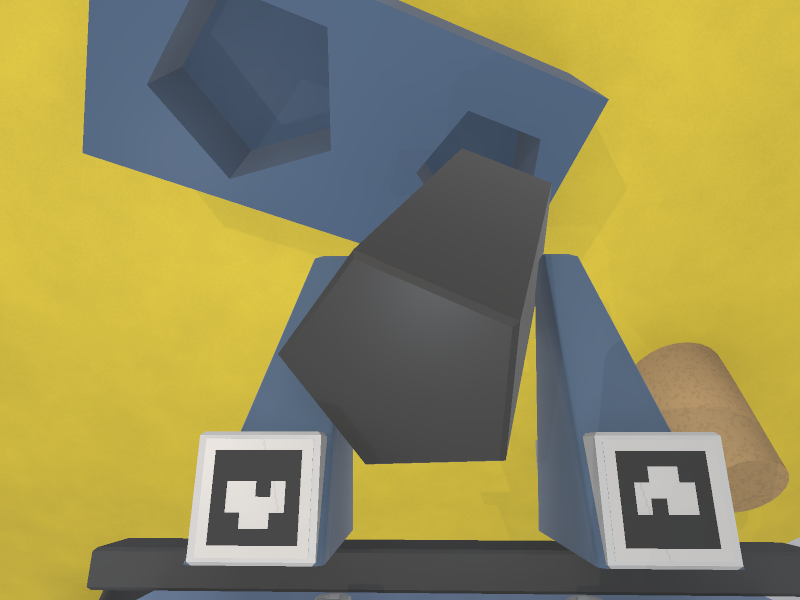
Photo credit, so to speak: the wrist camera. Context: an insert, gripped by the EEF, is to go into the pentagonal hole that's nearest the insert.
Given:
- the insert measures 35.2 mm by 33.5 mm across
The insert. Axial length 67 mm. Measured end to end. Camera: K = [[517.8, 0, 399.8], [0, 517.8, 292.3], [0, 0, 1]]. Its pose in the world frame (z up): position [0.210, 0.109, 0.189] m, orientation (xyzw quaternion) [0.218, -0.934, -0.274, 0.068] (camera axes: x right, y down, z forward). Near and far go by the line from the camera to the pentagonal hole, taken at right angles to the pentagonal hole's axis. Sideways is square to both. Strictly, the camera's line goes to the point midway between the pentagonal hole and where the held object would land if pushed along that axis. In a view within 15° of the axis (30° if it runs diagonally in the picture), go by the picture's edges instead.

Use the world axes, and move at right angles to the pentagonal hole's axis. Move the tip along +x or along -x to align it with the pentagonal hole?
-x

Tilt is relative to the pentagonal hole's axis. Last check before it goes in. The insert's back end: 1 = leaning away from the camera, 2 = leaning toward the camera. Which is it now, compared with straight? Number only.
2

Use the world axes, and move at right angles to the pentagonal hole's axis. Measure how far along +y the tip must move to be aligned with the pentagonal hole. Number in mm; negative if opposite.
-2.4

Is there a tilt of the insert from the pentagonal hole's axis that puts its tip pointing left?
No

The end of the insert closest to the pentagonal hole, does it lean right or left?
It leans right.

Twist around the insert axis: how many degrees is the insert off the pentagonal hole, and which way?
4°, counterclockwise

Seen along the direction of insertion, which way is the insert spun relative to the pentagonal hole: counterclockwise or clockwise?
It's spun counterclockwise.

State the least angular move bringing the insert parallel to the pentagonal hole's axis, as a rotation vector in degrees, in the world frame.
[3, -19, 0]

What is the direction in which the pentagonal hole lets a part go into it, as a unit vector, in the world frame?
[0.00, 0.00, -1.00]

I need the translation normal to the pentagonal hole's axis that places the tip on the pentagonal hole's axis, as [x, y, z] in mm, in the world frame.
[-2.9, -2.4, 0.0]

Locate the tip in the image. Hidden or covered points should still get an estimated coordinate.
(483, 222)

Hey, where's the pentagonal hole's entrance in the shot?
(481, 175)

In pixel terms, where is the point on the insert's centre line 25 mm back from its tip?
(462, 261)

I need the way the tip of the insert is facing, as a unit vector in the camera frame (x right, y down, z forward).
[0.31, -0.43, 0.85]

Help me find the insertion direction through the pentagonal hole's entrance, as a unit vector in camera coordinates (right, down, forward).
[-0.01, -0.54, 0.84]

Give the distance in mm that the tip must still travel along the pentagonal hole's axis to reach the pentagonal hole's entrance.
30.4 mm

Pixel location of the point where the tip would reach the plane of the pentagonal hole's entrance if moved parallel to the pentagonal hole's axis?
(468, 178)

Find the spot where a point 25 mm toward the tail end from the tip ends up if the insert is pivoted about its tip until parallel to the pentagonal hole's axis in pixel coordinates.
(500, 275)

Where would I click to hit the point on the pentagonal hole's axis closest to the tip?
(498, 219)
